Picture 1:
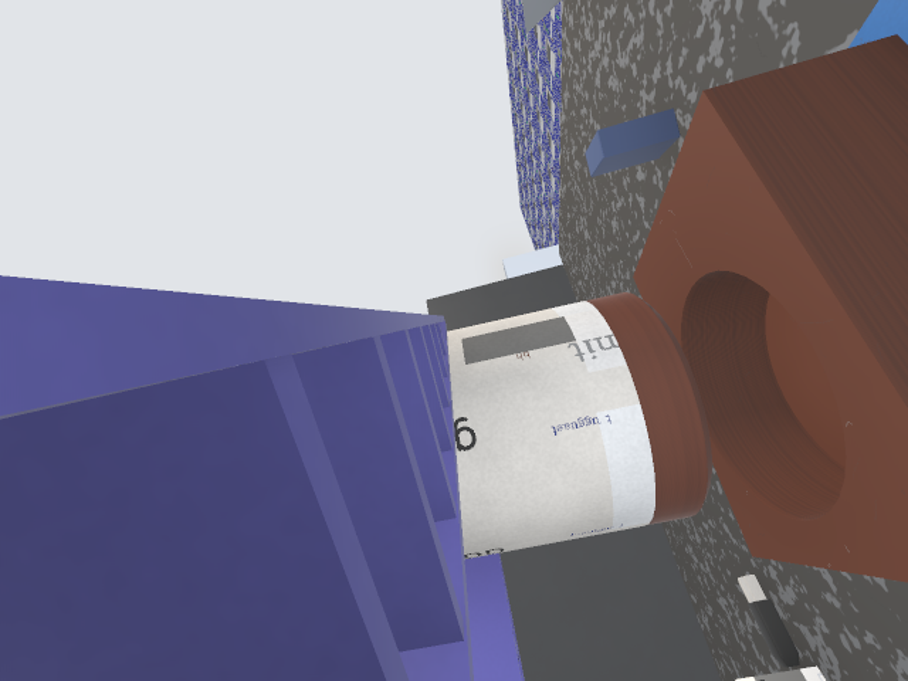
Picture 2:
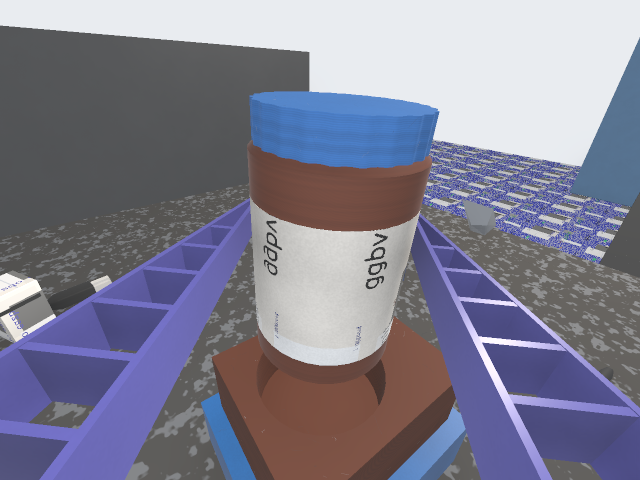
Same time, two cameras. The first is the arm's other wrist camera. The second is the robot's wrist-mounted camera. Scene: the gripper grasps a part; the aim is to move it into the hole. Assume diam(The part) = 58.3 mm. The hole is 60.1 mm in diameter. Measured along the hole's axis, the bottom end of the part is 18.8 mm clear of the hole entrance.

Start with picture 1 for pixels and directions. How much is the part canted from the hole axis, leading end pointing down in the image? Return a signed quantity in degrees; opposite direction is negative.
+1
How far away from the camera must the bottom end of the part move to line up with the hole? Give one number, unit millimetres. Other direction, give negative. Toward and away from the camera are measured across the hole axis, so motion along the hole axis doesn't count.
-6.1
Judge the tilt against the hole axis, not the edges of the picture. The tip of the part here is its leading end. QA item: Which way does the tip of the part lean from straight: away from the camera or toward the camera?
The tip leans 2° away from the camera.
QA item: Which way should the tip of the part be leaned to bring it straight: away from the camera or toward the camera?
The tip should be leaned 2° toward the camera.
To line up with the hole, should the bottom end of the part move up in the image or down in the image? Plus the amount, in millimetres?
2.9 mm down
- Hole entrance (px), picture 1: (741, 390)
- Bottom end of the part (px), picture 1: (653, 398)
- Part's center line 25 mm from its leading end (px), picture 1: (559, 417)
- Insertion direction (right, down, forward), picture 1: [0.97, -0.24, -0.09]
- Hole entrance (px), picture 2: (321, 368)
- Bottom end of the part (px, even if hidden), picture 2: (322, 328)
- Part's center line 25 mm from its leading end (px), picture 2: (326, 286)
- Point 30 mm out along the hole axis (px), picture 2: (323, 321)
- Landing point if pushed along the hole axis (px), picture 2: (320, 357)
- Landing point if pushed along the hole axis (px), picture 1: (726, 381)
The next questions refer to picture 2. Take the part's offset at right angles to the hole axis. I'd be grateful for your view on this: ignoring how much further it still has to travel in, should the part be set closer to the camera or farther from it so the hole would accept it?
closer
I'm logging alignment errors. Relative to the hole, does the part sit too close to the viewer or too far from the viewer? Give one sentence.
It sits too far from the viewer.
